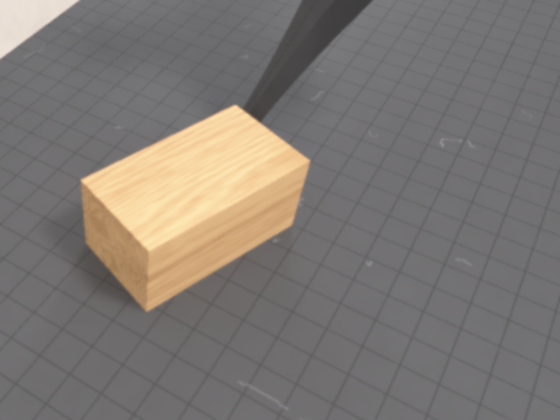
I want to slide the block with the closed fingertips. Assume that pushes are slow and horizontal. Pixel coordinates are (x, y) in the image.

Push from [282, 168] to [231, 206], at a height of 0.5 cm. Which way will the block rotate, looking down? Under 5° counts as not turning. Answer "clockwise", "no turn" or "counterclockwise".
no turn
